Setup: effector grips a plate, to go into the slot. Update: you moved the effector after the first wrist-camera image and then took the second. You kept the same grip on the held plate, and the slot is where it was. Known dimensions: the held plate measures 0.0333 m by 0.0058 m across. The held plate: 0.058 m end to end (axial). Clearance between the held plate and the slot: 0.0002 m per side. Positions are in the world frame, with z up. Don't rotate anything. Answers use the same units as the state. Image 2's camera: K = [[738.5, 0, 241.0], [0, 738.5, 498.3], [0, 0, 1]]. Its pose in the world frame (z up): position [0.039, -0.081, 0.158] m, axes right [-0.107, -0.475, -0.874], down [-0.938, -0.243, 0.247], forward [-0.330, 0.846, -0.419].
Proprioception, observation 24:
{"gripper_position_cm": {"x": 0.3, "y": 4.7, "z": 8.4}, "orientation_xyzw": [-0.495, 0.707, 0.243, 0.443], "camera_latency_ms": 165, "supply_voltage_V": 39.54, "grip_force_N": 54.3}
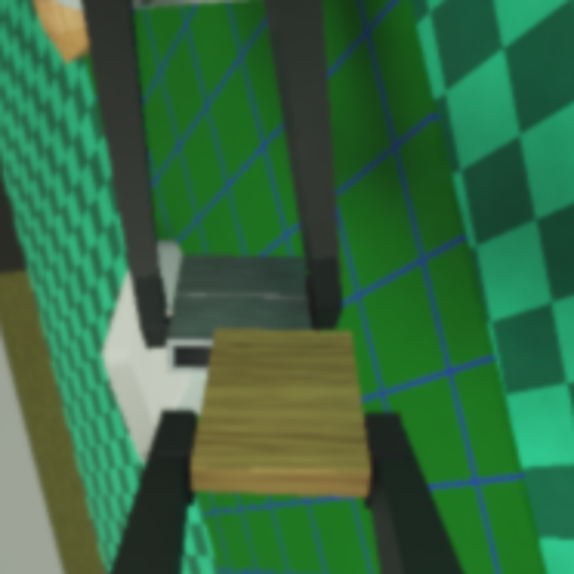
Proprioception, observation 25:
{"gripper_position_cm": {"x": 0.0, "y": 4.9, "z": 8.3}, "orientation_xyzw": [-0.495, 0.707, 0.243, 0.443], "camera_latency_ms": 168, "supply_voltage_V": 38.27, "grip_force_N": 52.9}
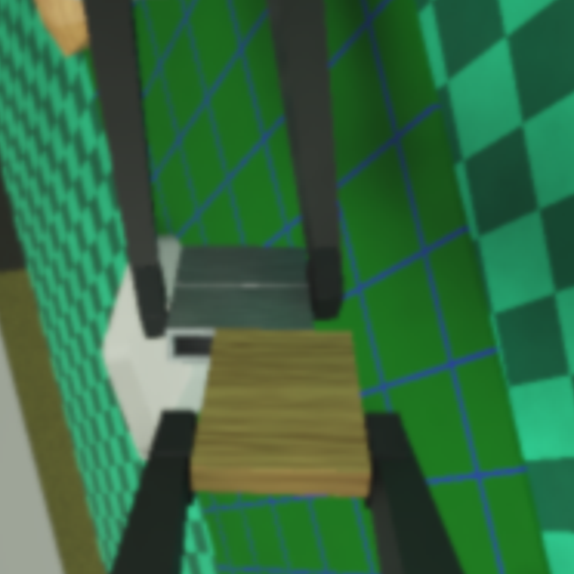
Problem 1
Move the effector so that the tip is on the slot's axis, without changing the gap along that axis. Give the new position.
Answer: {"x": -0.3, "y": 5.6, "z": 9.2}
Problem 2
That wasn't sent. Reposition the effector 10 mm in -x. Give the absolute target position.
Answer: {"x": -1.0, "y": 4.9, "z": 8.3}
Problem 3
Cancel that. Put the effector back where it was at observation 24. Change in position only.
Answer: {"x": 0.3, "y": -0.2, "z": 0.1}
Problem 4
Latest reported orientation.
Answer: [-0.495, 0.707, 0.243, 0.443]
